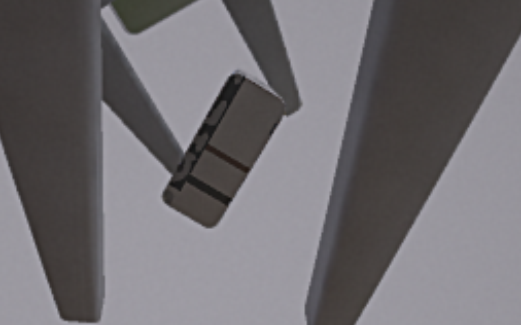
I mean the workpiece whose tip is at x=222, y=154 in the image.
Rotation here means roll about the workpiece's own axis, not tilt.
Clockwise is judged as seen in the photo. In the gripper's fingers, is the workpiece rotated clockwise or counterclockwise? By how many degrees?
counterclockwise, 28.7 deg
